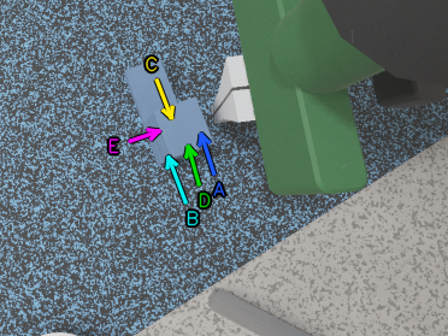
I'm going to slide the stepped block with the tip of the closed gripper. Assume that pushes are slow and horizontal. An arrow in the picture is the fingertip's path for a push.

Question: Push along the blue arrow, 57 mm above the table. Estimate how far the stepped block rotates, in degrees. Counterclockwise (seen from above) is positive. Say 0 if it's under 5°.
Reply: 8
